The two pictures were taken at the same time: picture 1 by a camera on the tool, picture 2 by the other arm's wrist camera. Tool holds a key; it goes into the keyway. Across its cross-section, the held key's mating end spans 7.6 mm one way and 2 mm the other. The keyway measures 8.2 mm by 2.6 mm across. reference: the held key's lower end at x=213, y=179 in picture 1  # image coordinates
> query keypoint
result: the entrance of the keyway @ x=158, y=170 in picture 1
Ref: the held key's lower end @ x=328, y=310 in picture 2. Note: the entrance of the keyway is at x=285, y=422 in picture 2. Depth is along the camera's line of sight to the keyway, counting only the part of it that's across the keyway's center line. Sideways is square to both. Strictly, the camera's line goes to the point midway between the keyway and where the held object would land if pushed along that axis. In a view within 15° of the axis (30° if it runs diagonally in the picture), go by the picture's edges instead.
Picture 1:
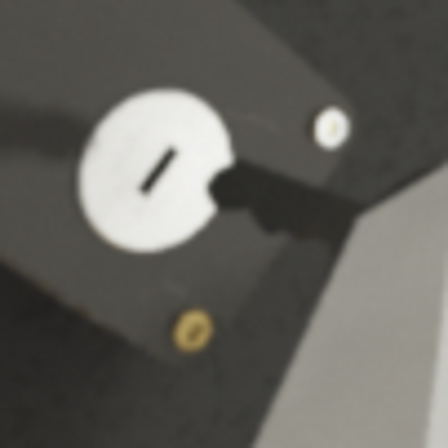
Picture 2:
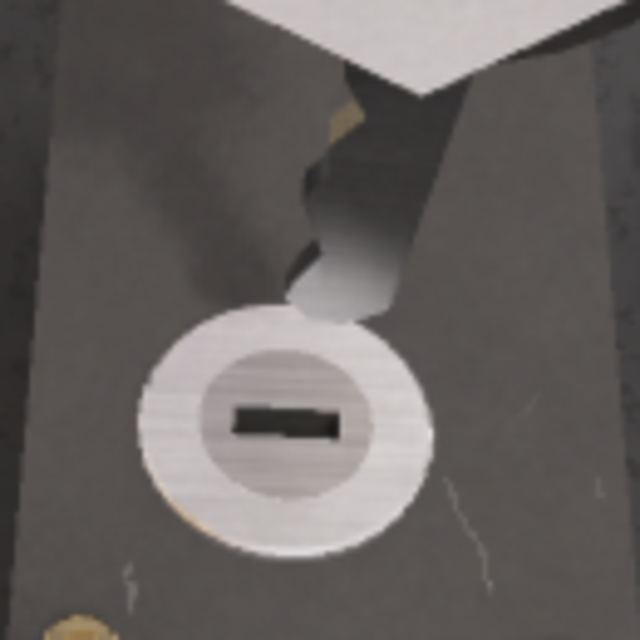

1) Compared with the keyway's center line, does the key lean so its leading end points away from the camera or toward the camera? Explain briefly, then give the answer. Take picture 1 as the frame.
If it were straight, the key would be seen about 29° from end-on
It's seen about 36° from end-on
Its tail end leans 36 - 29 = 7° away from the camera, so its leading end points toward the camera
Answer: Toward

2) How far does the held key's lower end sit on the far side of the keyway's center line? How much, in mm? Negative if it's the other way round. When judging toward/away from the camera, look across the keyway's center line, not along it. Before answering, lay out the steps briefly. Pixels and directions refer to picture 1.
Picture 1: leading end at x=213, y=179, keyway at x=158, y=170
Picture 2: leading end at x=328, y=310, keyway at x=285, y=422
Let g be the gap along the axis, d the offset away from picture 1's camera, and s the offset downward in picture 1
s ≈ -1.2 mm
In picture 1 it looks 7.4 mm out along the axis: 0.45 g + 0.89 d + 0.01 s = 7.4
In picture 2 it looks 8.2 mm out along the axis: 0.53 g - 0.77 d - 0.37 s = 8.2
Solving: g = 15.4 mm, d = 0.5 mm
Answer: 0.5

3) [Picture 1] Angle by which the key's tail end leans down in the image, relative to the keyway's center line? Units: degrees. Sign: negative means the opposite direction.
2

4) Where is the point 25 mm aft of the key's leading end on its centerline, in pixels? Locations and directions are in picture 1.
x=324, y=224

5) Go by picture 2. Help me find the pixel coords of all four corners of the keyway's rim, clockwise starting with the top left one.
x=233, y=405, x=338, y=411, x=338, y=440, x=232, y=434

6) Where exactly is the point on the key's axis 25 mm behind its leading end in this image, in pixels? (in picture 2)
x=388, y=105

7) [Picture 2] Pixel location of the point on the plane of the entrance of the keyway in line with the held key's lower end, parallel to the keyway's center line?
x=302, y=424

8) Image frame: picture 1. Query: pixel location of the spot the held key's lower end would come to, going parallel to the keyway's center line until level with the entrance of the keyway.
x=164, y=163
